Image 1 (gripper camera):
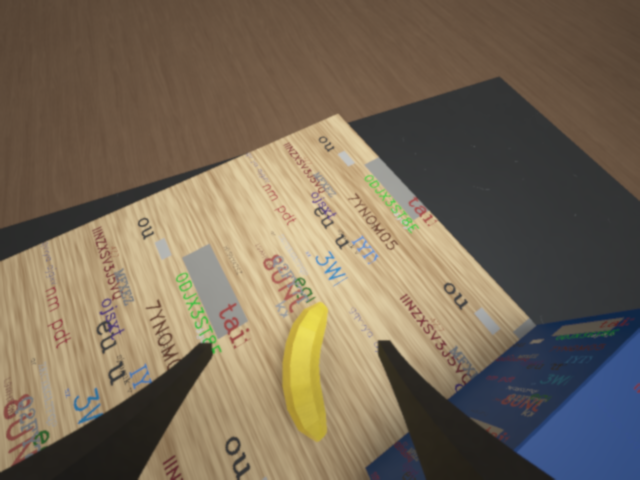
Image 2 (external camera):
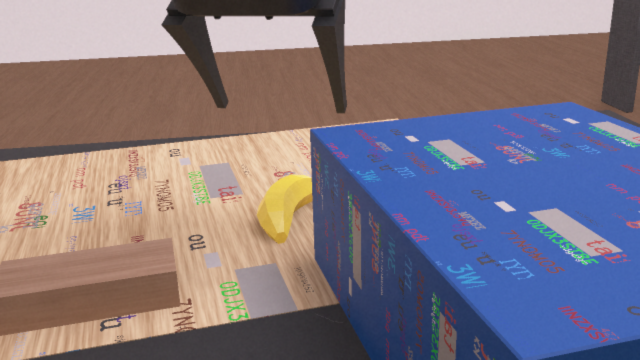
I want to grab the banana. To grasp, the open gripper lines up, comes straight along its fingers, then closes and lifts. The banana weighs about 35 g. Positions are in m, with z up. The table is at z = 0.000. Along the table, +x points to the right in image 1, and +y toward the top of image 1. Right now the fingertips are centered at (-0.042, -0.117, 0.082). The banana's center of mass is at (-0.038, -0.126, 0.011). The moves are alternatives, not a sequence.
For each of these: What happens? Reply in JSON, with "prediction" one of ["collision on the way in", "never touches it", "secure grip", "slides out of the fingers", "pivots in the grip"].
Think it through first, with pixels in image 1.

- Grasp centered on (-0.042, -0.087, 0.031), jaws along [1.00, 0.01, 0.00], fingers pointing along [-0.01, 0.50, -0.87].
Open fingertips: (243, 308) and (358, 307)
Their height above the table: 0.031 m
Way in: clear.
Between the pads: nothing. They close 0.012 m to the side of it.
Answer: {"prediction": "never touches it"}

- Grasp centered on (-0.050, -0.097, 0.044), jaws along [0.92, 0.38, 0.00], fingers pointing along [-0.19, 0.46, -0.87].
Open fingertips: (227, 344) and (345, 295)
Their height above the table: 0.044 m
Way in: clear.
Between the pads: nothing. They close 0.035 m to the side of it.
Answer: {"prediction": "never touches it"}
